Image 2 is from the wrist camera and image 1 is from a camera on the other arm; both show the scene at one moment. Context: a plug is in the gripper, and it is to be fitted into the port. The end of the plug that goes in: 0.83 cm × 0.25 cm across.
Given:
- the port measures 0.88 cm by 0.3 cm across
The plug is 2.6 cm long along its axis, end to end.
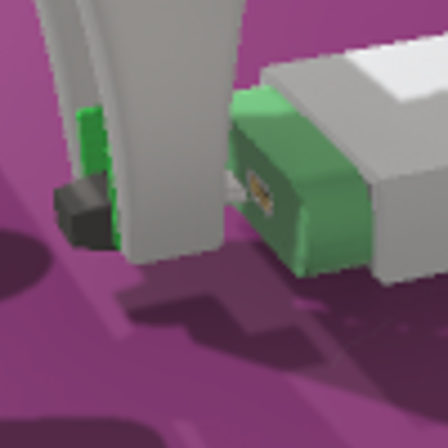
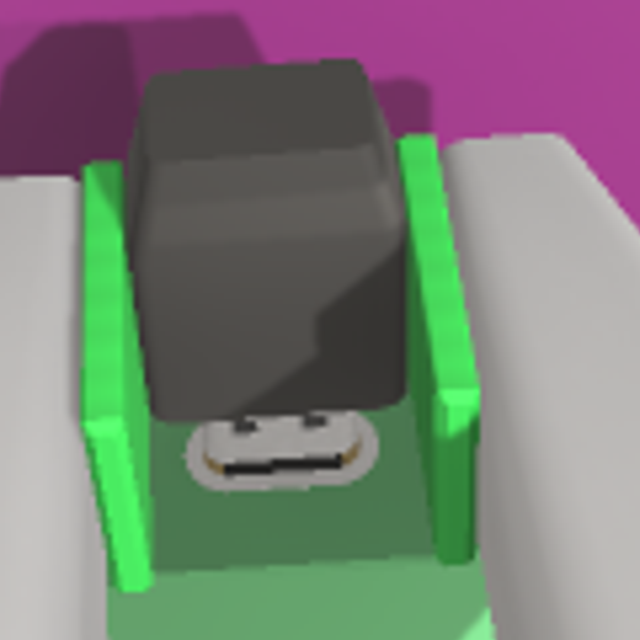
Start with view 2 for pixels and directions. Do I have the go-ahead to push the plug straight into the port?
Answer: Not yet. Shift the plug 1.6 mm to the far side. Then guide it straight in.
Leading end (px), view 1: (238, 186)
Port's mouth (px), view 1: (260, 192)
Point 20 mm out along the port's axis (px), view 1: (125, 219)
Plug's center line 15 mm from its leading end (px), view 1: (137, 205)
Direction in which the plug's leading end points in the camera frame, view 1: [0.94, -0.19, 0.27]
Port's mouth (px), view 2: (281, 449)
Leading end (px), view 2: (280, 441)
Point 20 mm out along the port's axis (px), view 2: (261, 210)
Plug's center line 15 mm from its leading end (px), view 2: (268, 261)
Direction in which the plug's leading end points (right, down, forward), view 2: [0.05, 0.77, 0.64]
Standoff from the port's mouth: 3.1 mm
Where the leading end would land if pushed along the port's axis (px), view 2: (283, 475)
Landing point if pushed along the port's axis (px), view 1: (259, 182)

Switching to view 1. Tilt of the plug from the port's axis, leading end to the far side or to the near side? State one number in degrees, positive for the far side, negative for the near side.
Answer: -1
